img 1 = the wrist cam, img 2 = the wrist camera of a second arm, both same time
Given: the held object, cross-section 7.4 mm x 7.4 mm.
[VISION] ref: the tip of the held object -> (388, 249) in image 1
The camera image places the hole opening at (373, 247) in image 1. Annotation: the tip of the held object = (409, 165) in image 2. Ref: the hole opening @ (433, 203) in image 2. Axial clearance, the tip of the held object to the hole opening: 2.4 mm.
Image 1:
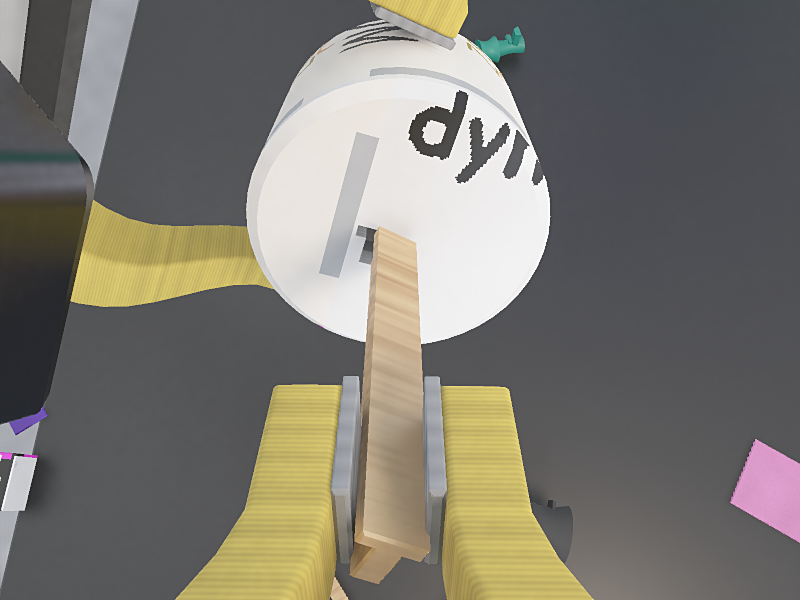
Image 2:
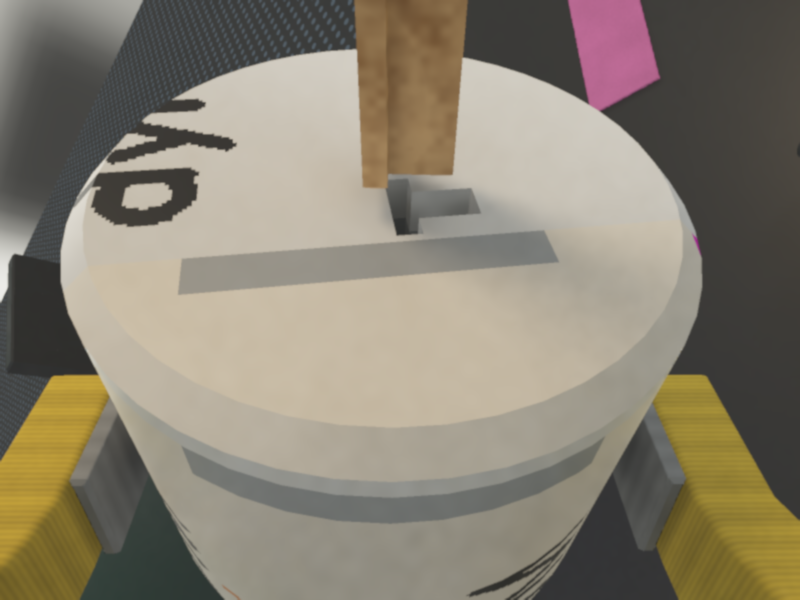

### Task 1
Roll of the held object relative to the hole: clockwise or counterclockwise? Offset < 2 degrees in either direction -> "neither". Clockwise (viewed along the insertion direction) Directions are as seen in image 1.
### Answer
Clockwise
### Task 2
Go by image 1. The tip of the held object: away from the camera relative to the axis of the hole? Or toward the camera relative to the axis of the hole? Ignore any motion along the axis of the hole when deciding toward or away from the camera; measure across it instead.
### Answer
Toward
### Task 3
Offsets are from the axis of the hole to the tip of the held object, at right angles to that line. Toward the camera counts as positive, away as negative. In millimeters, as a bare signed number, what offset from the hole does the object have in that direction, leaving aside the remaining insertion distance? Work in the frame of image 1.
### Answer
1.2
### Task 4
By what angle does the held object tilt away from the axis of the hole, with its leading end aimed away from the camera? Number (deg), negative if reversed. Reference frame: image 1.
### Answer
2
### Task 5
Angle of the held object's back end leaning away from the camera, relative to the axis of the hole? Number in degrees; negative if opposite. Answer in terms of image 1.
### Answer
-2
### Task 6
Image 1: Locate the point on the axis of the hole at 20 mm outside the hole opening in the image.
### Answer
(368, 313)
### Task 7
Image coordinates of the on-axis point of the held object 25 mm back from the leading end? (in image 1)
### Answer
(386, 334)
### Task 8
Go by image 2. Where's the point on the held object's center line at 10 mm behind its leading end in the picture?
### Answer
(411, 52)
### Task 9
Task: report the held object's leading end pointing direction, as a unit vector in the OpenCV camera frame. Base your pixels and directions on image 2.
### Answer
[-0.01, 0.68, 0.73]
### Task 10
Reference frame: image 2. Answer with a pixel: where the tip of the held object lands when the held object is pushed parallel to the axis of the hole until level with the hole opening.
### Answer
(407, 187)
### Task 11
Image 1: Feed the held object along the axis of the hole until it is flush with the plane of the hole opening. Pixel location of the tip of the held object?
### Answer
(388, 242)
